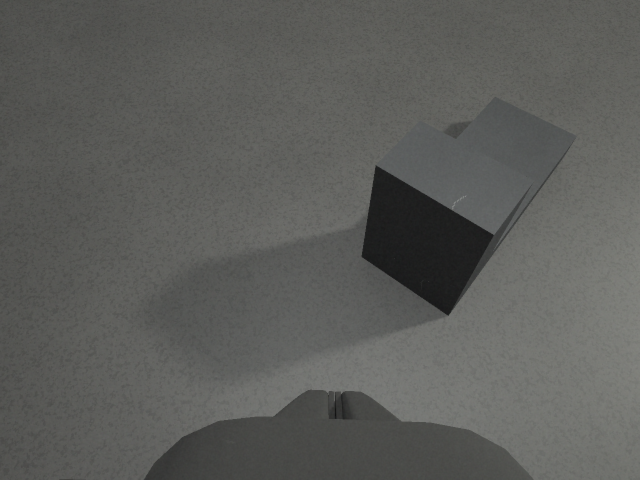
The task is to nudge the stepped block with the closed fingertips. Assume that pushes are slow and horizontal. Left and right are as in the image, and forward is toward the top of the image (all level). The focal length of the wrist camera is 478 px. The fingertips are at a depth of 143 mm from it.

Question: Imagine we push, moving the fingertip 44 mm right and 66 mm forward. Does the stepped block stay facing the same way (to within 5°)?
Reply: Yes

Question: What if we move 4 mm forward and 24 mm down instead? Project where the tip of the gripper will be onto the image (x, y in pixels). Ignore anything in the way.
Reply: (331, 408)

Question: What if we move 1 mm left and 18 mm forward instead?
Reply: (331, 344)

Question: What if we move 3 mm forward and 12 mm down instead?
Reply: (333, 403)
